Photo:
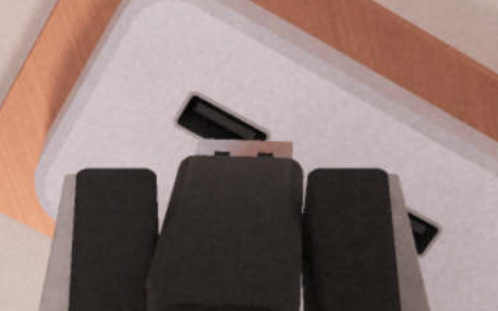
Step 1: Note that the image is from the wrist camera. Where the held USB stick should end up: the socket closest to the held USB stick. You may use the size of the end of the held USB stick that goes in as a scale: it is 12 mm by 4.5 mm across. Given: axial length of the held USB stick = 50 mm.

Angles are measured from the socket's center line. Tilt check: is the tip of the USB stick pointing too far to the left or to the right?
right
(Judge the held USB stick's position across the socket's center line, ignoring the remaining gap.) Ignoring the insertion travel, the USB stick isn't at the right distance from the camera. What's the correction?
Move it farther from the camera.
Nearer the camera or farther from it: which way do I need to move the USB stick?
Farther from it.
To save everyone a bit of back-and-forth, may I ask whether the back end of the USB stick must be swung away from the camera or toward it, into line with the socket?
Away
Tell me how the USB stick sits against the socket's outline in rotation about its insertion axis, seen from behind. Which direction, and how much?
Counterclockwise, 30 degrees
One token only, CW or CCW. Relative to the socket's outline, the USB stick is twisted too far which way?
CCW
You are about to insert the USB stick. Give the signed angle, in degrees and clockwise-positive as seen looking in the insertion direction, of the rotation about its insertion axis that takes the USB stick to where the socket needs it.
+30°
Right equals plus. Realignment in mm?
-3 mm
